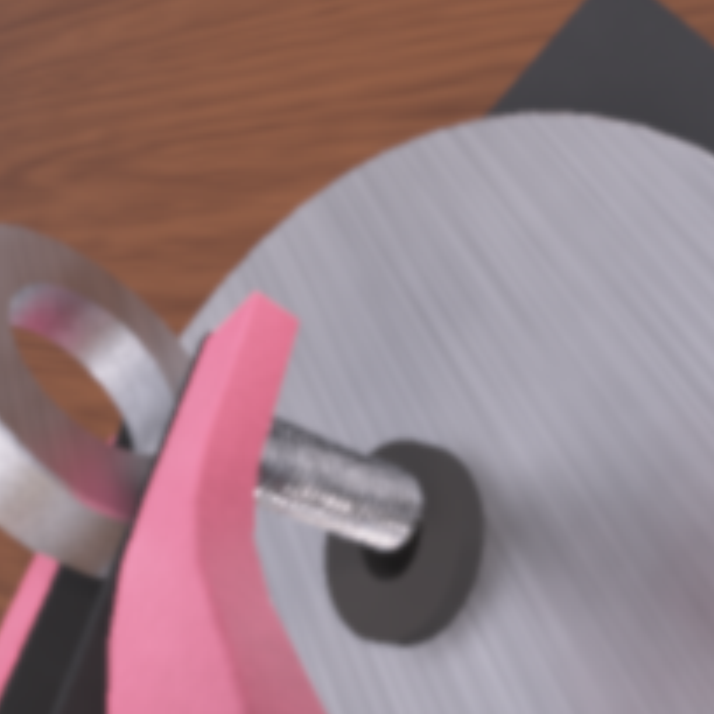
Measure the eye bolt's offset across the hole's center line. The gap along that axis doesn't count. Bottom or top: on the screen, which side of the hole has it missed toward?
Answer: top

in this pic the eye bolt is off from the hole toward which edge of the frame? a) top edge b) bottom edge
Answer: a

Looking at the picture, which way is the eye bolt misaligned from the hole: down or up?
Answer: Up

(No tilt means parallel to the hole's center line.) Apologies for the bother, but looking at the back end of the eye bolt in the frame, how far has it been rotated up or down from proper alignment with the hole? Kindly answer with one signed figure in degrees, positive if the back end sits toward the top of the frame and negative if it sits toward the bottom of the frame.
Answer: +4°

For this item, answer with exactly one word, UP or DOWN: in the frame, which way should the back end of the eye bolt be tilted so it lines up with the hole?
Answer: DOWN

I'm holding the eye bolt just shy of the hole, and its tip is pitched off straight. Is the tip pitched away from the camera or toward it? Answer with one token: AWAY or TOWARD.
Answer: AWAY

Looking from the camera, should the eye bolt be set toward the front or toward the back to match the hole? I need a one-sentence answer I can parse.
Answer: It should be set toward the back.
